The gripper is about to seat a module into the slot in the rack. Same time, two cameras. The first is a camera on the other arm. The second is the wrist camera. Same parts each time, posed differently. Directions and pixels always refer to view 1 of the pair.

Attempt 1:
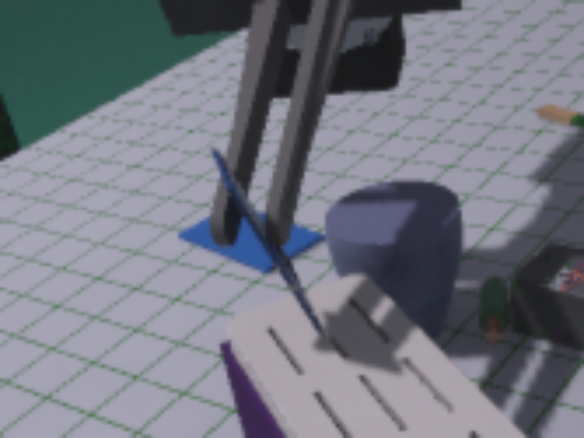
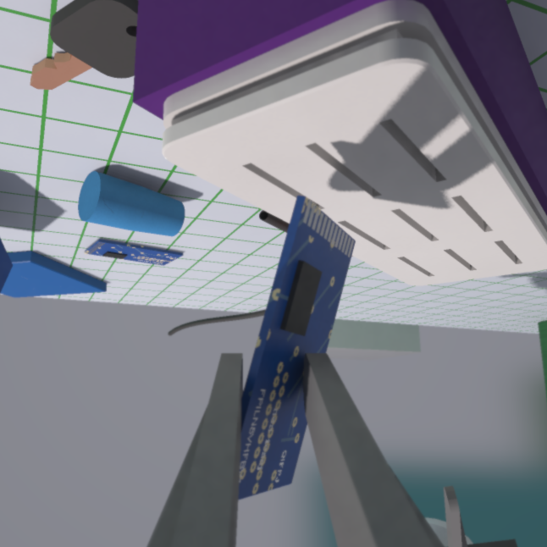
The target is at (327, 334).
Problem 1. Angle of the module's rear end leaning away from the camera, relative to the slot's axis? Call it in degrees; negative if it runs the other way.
-3
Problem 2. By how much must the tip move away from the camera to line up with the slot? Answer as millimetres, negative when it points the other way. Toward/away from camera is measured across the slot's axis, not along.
-0.9
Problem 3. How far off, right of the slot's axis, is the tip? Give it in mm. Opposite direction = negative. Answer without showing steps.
-3.4
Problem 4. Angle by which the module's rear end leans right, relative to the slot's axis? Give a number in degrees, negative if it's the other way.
-18
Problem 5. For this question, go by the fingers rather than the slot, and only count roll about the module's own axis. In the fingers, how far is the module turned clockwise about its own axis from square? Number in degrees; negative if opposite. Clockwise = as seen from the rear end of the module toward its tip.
-28
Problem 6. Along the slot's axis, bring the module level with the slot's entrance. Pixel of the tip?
(315, 335)
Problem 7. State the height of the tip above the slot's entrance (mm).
9.3 mm

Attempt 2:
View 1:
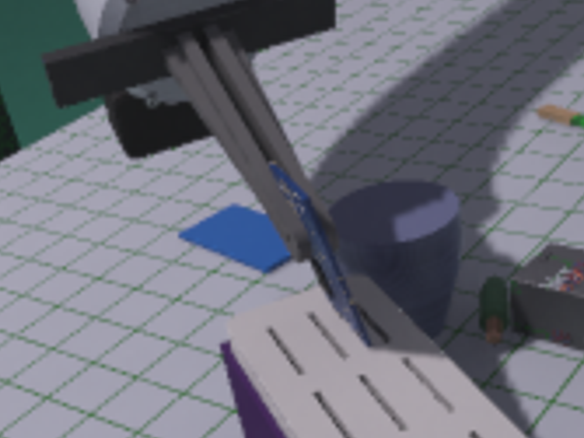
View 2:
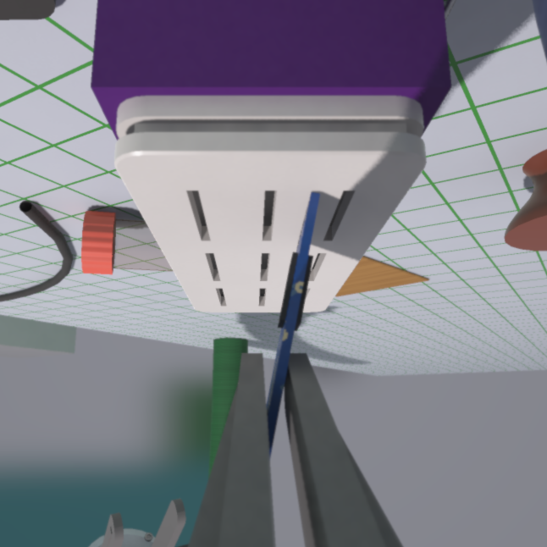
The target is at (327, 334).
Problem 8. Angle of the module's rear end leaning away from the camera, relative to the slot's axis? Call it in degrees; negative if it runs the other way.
-3
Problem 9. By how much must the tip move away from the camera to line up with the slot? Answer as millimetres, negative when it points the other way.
-2.4
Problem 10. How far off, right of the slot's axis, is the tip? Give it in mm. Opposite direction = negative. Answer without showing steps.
7.2
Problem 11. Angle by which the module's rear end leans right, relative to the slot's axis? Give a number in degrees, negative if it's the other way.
-11
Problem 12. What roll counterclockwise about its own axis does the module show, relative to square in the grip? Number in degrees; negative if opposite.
0
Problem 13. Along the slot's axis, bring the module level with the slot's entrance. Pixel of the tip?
(350, 325)
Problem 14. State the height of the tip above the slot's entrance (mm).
0.3 mm
